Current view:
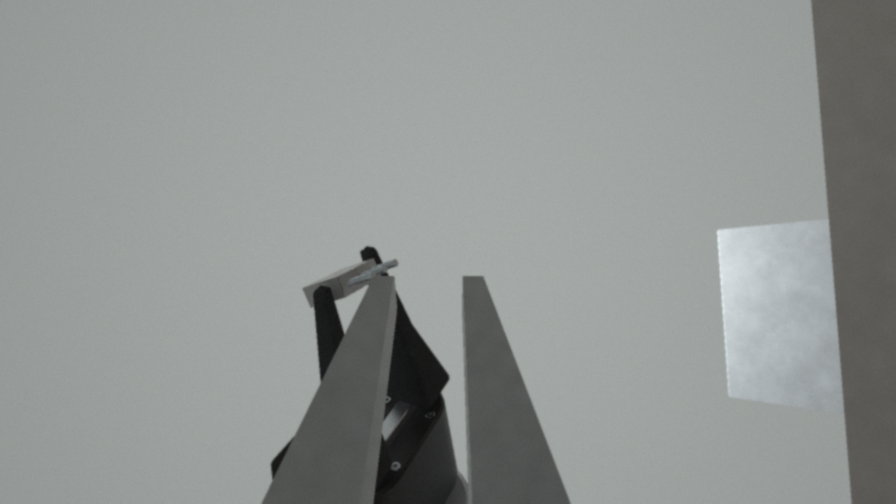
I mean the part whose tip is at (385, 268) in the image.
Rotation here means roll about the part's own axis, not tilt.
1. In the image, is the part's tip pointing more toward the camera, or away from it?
Toward
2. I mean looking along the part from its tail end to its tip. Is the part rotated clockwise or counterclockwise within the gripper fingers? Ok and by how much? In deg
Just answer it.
12° counterclockwise
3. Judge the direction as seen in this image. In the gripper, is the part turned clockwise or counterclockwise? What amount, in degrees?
12° clockwise
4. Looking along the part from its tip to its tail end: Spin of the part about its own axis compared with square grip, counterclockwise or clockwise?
Clockwise
